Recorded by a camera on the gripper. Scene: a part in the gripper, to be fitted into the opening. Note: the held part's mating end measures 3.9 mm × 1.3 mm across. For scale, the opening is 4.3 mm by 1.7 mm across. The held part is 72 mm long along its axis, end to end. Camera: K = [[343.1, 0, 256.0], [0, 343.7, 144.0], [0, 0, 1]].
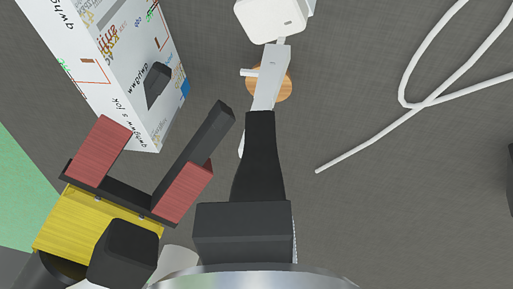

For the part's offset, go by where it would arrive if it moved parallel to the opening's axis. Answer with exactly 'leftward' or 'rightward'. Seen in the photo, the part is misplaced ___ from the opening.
leftward

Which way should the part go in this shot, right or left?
It should go right.

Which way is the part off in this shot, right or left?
It's off to the left.

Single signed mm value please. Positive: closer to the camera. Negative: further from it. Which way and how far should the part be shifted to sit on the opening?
1.8

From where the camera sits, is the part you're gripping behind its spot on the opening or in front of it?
Behind

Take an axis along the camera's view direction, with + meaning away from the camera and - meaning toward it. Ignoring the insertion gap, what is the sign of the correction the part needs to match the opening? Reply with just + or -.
-
